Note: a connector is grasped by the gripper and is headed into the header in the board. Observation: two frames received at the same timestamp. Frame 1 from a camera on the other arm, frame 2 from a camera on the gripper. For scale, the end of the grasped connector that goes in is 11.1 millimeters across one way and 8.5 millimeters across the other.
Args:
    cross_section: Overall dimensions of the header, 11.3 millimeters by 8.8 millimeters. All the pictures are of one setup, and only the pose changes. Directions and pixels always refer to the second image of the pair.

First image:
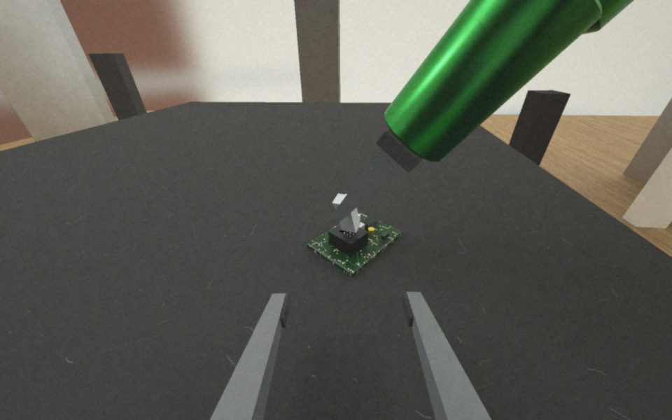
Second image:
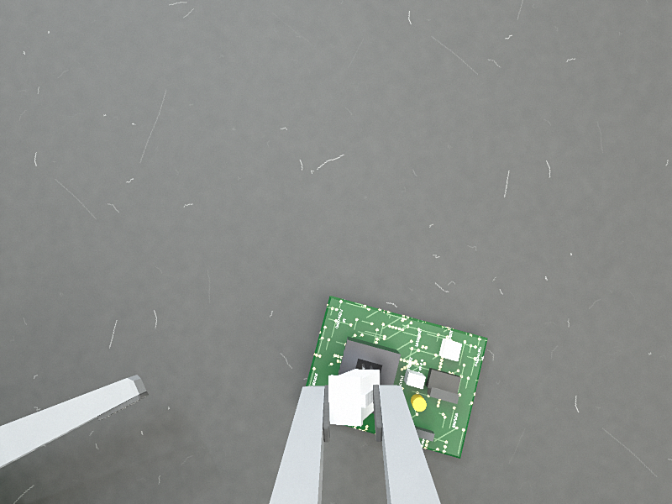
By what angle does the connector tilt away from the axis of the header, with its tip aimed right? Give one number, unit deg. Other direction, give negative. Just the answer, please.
16
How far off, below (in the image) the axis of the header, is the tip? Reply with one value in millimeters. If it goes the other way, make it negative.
1.9
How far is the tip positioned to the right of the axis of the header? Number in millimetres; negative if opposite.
0.2
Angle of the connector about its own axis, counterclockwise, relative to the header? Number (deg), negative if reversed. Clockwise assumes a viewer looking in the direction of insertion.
16
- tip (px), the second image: [367, 386]
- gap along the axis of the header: 4.4 mm

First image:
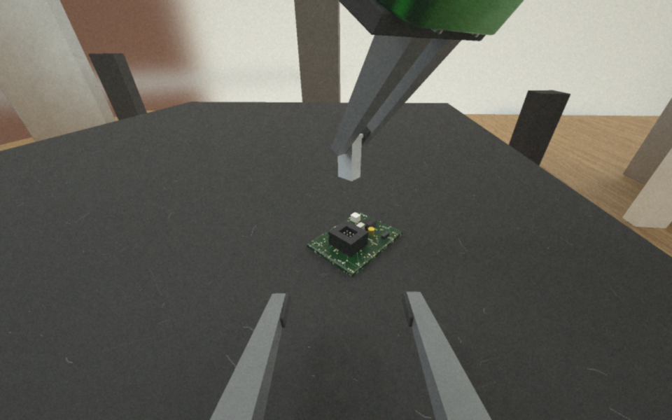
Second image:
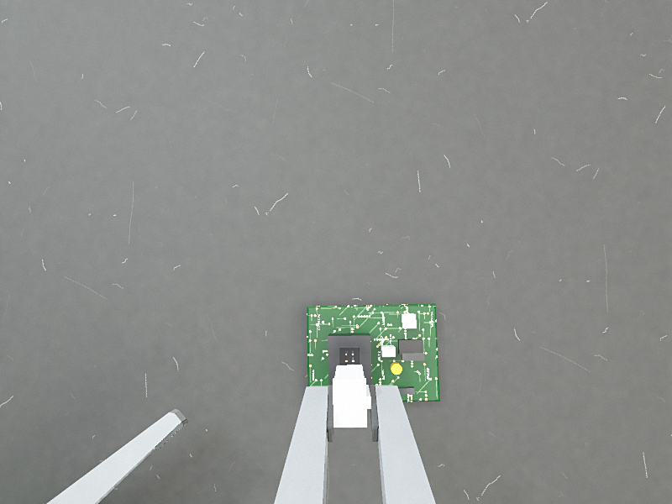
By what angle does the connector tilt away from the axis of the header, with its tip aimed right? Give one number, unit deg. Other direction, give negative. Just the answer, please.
0
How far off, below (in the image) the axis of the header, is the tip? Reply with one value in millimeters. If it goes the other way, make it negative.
0.0
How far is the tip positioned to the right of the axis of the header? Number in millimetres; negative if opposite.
0.0
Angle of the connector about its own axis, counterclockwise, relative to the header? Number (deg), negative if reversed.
0
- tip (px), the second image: [349, 381]
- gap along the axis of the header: 42.9 mm

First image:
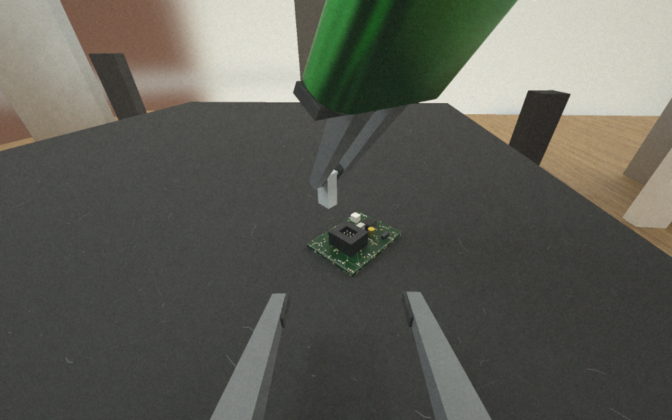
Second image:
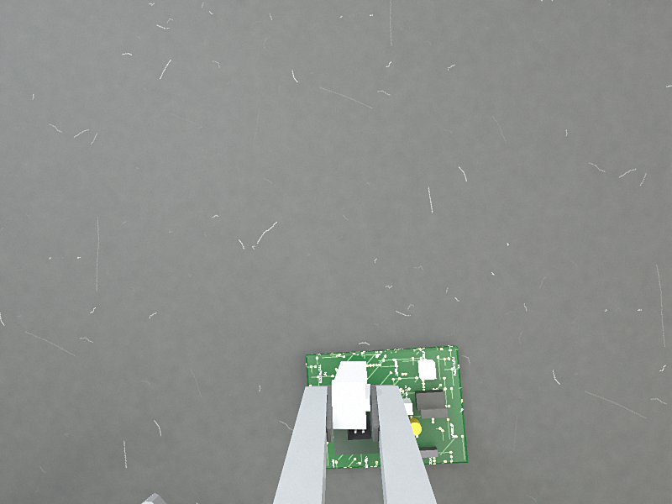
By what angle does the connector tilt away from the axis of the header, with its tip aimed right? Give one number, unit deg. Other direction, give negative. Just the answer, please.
2
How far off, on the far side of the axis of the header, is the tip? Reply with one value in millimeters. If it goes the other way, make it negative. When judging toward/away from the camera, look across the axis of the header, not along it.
-20.2
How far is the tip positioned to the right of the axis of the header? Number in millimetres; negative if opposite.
-2.0
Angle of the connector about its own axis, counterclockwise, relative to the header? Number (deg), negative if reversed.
-3
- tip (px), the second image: [354, 377]
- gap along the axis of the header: 15.3 mm

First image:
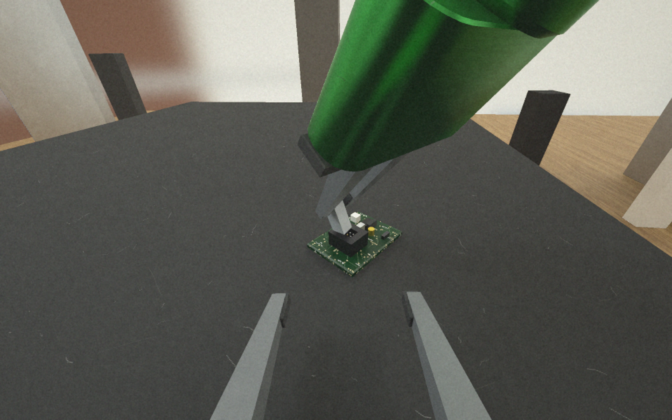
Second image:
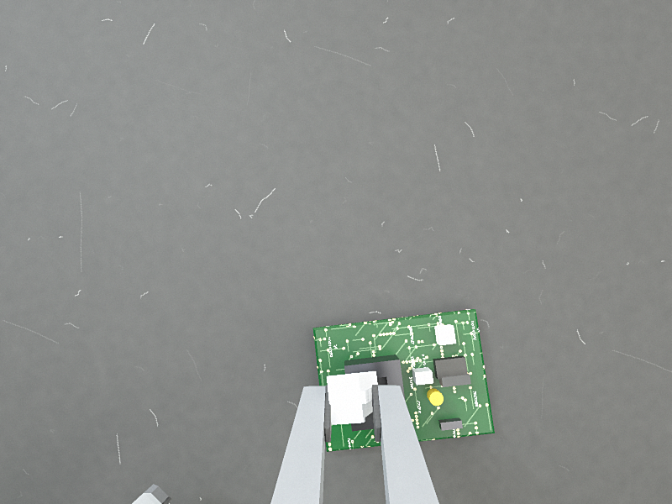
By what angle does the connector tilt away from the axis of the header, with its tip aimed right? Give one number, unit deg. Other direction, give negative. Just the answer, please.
14
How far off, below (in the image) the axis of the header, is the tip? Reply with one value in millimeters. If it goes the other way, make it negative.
-2.5
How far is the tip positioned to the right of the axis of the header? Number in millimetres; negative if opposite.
-3.6
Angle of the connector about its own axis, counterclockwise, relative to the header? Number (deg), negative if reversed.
1
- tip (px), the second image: [365, 389]
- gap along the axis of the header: 2.9 mm

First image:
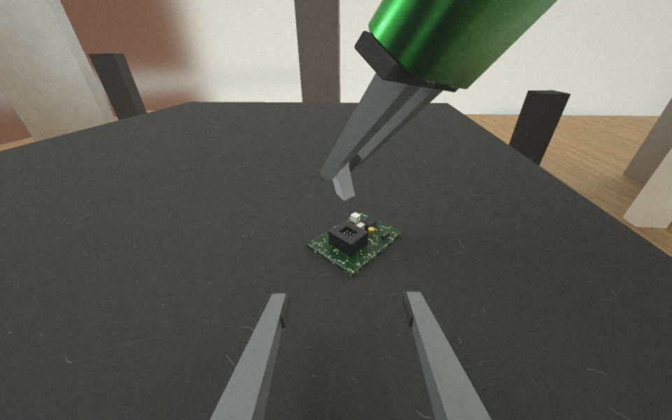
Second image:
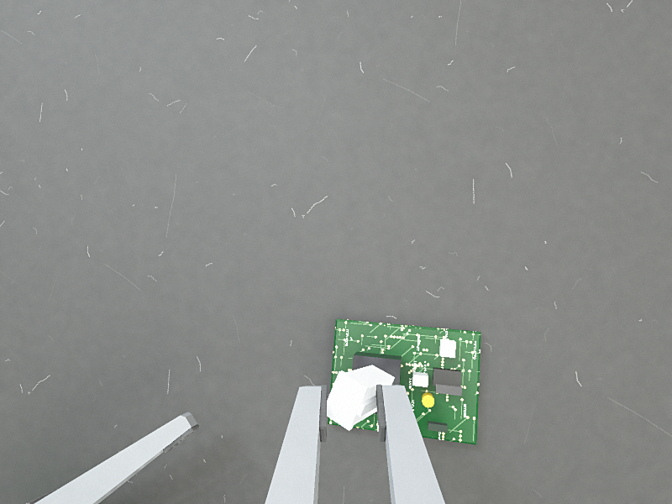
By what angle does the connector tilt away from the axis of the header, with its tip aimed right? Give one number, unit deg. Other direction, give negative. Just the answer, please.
15
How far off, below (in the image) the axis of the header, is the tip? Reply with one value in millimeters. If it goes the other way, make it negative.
-5.1
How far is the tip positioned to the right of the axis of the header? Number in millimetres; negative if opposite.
3.1
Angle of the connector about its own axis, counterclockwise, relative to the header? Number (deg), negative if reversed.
-19
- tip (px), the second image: [377, 386]
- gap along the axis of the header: 27.4 mm
